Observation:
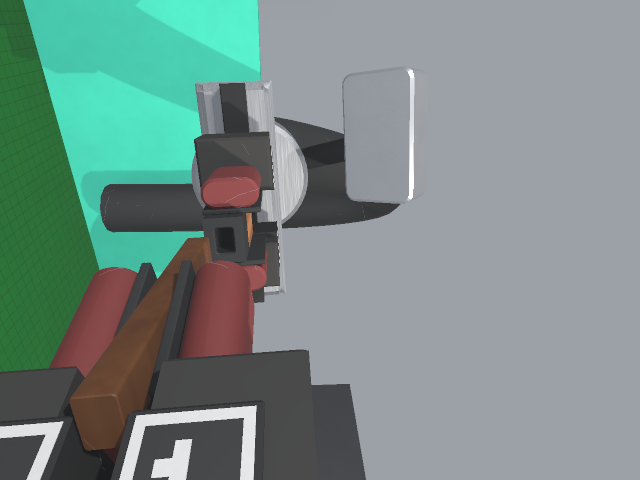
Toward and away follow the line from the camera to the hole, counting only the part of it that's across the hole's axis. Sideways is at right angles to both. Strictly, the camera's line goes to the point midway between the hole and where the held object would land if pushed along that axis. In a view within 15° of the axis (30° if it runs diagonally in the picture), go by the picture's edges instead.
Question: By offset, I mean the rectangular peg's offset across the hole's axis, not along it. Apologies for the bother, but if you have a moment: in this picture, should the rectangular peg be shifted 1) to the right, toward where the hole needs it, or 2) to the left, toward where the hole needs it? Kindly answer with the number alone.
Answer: 1
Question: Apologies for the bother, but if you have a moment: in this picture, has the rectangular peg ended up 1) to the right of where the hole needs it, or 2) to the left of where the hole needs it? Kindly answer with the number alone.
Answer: 2
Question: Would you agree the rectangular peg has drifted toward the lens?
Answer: Yes
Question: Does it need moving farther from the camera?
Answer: Yes.
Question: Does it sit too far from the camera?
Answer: No.
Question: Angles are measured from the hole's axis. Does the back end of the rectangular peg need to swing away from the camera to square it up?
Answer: No
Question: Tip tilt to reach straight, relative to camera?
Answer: 5° away from the camera.
